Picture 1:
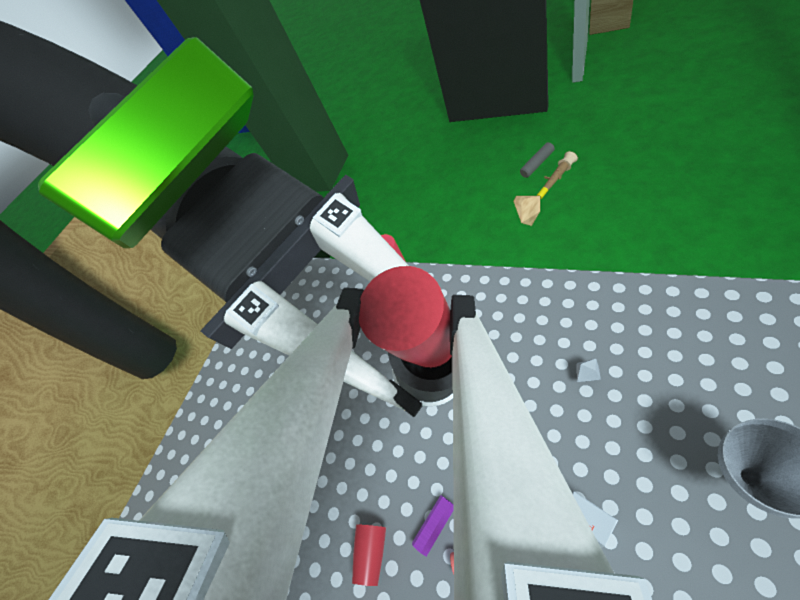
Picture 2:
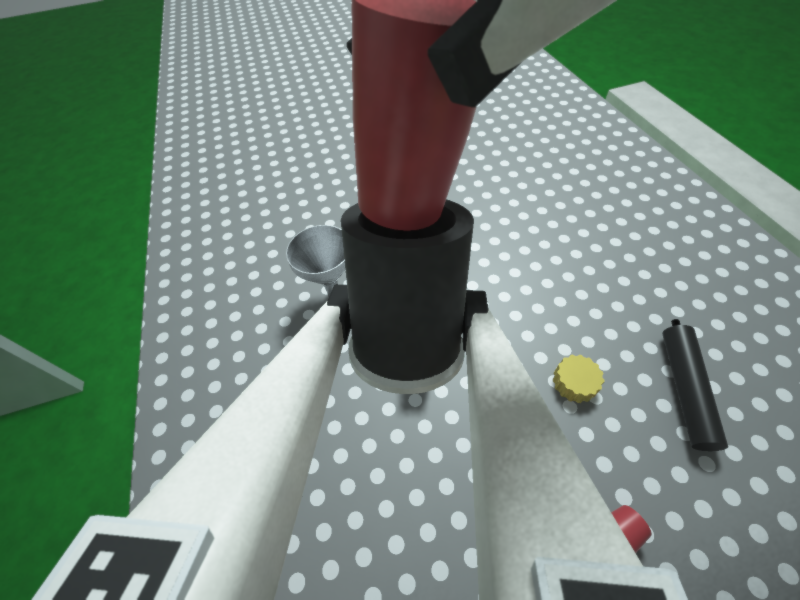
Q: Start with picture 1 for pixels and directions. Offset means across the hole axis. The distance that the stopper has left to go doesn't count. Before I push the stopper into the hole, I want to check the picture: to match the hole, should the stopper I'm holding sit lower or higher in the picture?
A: lower
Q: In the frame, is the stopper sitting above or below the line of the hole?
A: Above
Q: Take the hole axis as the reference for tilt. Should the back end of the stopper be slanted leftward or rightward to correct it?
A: It should be slanted rightward.
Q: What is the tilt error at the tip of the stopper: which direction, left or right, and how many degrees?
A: Right, 14°
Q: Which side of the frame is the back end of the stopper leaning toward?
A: Left
